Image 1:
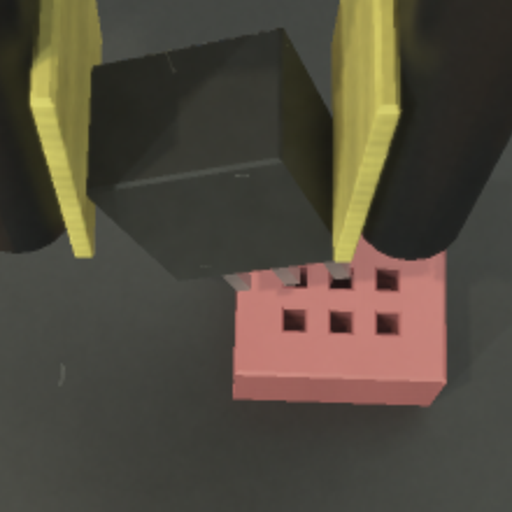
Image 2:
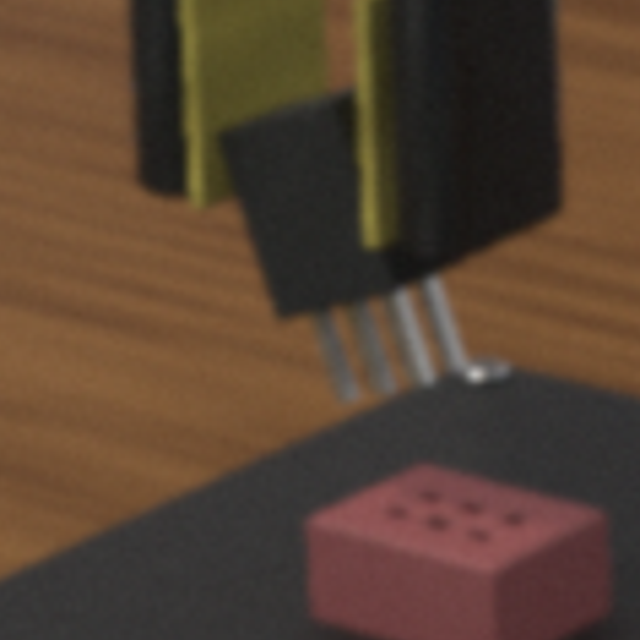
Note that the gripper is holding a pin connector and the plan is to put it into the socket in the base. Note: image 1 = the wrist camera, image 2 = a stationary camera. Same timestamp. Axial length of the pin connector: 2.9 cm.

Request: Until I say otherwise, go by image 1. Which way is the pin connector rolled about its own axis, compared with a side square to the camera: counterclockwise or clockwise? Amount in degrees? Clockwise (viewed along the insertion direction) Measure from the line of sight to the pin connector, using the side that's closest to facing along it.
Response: clockwise, 35°
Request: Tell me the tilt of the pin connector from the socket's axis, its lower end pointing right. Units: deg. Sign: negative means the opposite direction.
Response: 21
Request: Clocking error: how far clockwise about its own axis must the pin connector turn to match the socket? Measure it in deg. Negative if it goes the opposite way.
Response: 1
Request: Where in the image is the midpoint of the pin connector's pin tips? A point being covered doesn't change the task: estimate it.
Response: (292, 253)
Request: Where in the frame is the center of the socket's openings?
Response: (342, 298)
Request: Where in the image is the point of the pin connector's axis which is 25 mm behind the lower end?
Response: (199, 134)
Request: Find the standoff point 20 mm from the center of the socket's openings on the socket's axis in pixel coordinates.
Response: (367, 224)
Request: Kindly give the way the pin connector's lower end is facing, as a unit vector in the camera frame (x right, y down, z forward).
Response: [0.35, 0.22, 0.91]
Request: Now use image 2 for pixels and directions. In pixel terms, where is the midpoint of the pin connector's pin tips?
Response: (402, 385)
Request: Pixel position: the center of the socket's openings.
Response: (456, 514)
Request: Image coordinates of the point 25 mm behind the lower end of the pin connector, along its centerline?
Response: (321, 140)
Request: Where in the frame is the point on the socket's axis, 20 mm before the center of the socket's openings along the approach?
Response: (448, 318)
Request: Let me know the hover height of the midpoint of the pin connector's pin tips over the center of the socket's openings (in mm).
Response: 12 mm
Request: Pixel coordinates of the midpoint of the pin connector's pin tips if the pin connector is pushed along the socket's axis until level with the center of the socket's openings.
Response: (407, 500)
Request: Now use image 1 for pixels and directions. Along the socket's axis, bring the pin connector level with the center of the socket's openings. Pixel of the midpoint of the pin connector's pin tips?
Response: (284, 295)
